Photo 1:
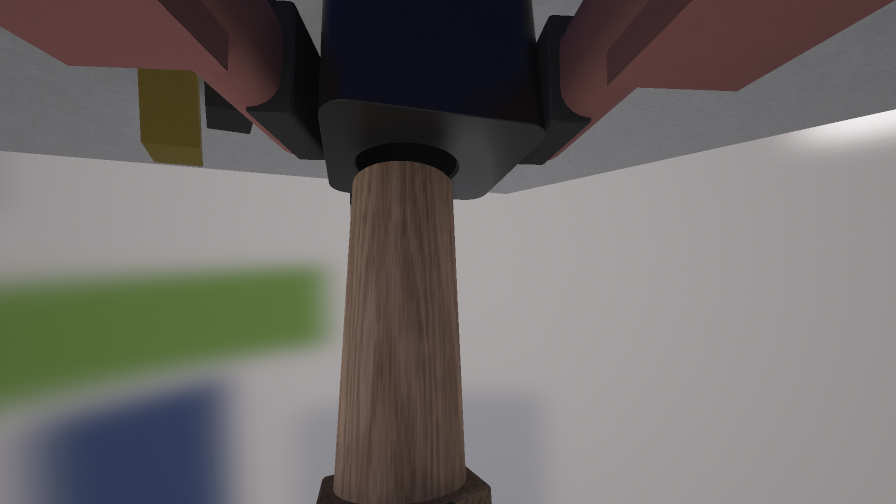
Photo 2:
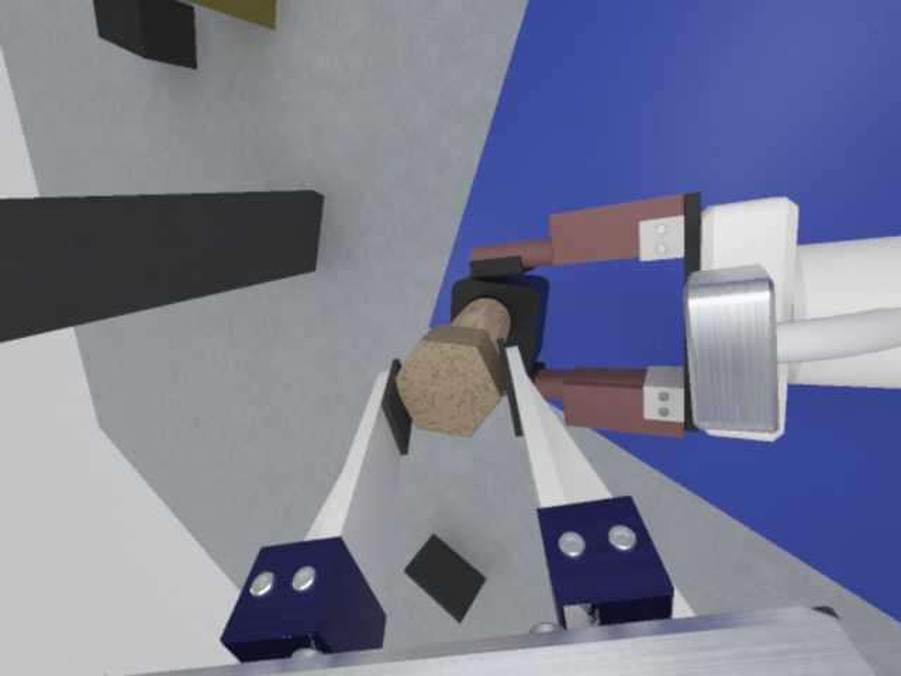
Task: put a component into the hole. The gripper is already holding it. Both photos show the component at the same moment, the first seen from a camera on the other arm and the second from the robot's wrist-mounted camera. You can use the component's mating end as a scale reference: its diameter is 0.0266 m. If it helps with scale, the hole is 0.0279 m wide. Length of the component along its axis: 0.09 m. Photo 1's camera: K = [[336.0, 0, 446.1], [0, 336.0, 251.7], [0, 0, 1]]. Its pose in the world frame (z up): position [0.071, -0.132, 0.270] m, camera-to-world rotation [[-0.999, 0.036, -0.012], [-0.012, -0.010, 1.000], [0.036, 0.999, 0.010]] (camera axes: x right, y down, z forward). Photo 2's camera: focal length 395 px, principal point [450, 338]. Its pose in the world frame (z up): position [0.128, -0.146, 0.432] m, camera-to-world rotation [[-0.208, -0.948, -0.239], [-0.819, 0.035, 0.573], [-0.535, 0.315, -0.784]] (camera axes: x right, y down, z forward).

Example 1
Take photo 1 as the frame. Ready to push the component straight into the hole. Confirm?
Not yet. Tilt the component's tail end 8° away from the camera, pivoting on its tip. Shift the component 1 mm right and 2 mm away from the camera. Then slide it straight in.
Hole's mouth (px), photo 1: [406, 169]
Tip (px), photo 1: [403, 189]
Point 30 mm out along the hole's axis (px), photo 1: [408, 275]
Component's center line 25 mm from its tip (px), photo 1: [402, 278]
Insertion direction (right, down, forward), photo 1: [-0.04, -0.98, 0.19]
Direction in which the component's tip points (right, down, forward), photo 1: [-0.04, -0.95, 0.32]
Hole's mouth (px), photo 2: [486, 321]
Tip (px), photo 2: [485, 322]
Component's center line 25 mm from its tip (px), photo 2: [477, 335]
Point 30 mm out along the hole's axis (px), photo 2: [468, 337]
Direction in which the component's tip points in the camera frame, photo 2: [0.23, -0.28, 0.93]
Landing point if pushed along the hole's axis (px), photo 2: [489, 319]
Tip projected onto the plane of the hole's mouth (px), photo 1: [403, 166]
